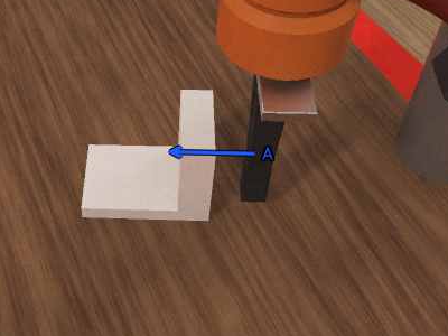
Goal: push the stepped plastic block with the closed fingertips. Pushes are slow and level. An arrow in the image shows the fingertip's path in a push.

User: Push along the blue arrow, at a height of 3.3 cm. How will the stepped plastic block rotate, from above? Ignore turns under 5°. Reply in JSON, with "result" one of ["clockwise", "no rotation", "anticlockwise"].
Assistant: {"result": "no rotation"}
